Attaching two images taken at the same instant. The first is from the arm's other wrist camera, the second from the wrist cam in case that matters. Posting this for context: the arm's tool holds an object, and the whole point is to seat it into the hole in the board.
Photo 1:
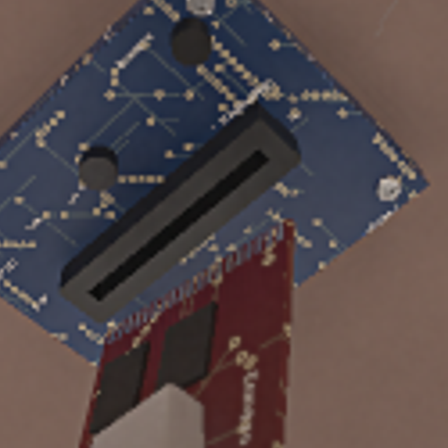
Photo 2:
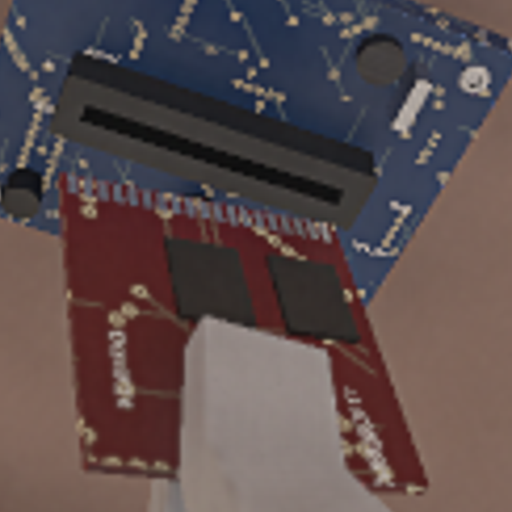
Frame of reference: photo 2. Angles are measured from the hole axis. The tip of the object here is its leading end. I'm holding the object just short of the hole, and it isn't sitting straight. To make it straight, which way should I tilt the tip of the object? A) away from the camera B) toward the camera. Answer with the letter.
A
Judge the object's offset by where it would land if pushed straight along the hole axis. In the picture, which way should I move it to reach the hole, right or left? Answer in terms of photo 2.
right
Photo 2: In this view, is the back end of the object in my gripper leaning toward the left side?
No
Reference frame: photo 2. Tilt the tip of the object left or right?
Right
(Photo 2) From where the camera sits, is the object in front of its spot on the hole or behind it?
in front
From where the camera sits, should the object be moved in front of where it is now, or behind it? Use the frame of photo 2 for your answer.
behind
